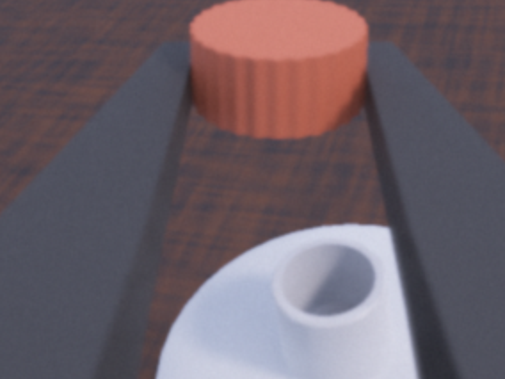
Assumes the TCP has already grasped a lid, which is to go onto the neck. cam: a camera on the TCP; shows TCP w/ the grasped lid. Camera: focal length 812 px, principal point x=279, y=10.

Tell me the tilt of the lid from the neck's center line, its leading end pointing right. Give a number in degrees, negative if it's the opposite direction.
-8
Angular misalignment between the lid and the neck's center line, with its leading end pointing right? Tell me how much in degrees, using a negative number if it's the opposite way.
-8
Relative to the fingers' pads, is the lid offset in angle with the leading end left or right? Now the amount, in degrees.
0 deg
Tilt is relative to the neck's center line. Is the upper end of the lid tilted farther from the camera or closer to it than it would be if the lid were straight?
farther
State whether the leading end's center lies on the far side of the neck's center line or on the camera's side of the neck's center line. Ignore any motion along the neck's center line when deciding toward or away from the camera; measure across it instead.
far side
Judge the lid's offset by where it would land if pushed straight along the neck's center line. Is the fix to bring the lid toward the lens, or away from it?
Toward the lens, 2 mm.
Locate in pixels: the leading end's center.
x=278, y=97
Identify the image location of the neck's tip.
x=327, y=278
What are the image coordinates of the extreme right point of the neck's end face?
x=383, y=269
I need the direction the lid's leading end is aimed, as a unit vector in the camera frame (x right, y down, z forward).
[0.00, 0.94, 0.34]
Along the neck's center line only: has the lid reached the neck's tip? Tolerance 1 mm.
no
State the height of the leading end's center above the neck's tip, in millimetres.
38
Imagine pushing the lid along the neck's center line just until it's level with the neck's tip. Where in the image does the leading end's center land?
x=307, y=272
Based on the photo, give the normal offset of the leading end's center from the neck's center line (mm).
4
